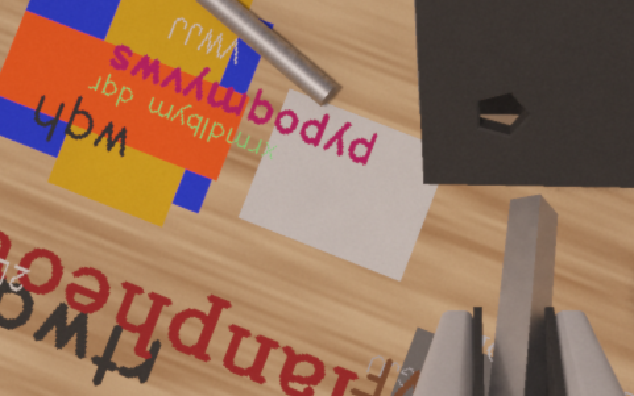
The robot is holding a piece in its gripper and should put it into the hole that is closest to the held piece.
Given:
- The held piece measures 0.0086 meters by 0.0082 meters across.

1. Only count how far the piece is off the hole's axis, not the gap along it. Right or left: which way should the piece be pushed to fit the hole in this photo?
It should be pushed to the left.
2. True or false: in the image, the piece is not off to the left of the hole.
True
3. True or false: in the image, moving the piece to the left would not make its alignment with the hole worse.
True
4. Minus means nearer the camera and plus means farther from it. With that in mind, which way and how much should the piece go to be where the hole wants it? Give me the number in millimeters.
+3.9 mm
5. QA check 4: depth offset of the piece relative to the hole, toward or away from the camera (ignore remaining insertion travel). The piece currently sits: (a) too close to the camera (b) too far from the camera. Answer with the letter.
a
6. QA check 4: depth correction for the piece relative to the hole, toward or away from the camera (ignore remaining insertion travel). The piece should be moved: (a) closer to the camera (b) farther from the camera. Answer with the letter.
b
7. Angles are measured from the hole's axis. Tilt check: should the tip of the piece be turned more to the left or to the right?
left
